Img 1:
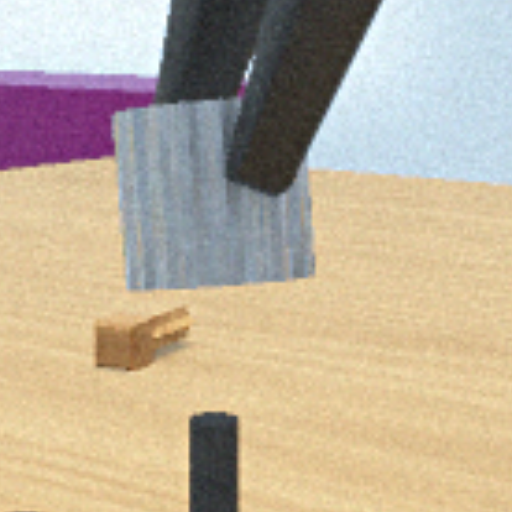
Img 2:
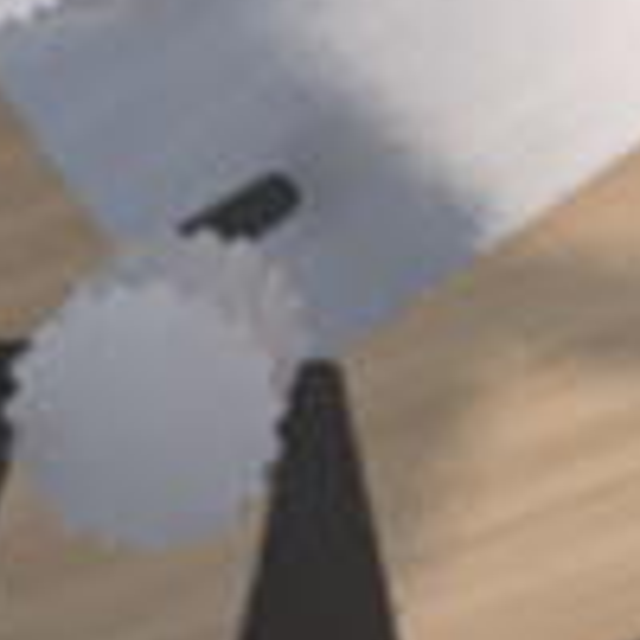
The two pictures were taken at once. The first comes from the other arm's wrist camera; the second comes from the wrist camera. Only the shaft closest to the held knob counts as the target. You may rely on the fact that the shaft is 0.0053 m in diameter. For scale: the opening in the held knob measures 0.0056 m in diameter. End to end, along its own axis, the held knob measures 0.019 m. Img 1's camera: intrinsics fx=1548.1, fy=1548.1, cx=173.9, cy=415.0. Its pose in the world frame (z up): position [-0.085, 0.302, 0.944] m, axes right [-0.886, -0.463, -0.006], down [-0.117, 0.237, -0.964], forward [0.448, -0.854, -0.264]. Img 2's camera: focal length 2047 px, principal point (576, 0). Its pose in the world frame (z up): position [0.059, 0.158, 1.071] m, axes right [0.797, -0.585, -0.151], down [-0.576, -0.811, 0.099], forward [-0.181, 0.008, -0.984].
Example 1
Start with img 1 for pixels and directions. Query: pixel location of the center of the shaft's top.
(214, 418)

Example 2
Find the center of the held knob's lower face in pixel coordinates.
(220, 282)

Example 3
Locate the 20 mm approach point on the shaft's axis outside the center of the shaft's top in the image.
(214, 228)

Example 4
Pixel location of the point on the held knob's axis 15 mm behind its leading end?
(210, 141)

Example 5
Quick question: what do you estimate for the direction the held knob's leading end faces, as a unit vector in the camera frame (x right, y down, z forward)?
[0.08, 0.99, 0.12]

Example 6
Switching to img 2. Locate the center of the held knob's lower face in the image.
(190, 350)

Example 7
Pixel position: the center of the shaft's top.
(173, 263)

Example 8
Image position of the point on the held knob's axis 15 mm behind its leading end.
(154, 405)

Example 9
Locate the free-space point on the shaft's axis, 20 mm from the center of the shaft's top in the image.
(85, 321)

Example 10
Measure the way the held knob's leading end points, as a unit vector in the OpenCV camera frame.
[-0.01, -0.10, 0.99]

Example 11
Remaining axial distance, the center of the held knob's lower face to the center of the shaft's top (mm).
13.1 mm

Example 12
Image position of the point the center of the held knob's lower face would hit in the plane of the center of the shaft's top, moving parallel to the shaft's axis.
(240, 310)

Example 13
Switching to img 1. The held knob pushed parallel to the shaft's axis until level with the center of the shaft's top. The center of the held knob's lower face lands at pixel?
(220, 400)

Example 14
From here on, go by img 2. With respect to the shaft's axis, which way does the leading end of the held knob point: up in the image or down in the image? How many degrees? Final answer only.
0°

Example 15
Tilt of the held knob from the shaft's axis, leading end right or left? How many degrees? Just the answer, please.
Left, 9°

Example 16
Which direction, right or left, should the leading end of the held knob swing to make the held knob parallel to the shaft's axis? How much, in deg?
Right, 9°

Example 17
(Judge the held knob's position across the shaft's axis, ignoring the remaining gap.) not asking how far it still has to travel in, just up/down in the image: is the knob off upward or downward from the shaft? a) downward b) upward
a

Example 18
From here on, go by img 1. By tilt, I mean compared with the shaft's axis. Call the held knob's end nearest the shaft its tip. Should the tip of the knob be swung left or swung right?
It should be swung left.

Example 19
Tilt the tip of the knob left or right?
Left
